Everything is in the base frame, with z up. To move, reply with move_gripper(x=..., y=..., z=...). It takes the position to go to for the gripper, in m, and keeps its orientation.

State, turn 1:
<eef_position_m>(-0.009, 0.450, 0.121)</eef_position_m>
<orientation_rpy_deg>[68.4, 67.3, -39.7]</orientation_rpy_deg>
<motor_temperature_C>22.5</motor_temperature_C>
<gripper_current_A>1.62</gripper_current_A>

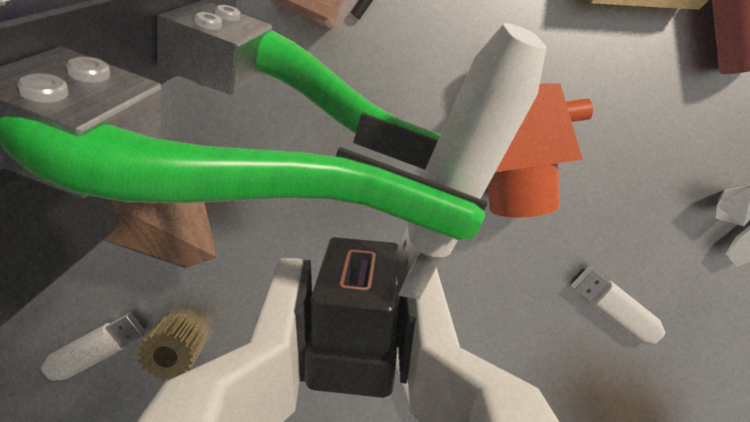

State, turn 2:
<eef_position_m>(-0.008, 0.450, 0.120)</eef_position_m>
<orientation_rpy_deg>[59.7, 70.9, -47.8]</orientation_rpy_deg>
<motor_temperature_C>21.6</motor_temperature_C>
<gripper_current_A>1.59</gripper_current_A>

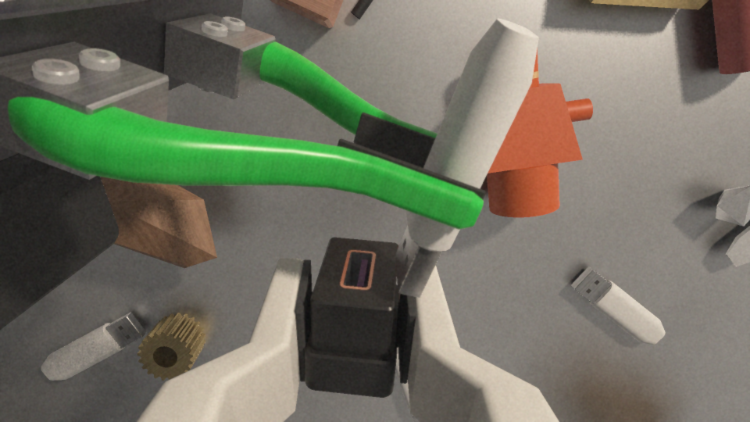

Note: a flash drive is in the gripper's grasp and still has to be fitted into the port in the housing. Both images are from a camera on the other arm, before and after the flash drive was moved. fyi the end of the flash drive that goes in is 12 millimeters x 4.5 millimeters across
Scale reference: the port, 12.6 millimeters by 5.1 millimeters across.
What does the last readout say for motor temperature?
21.6 C
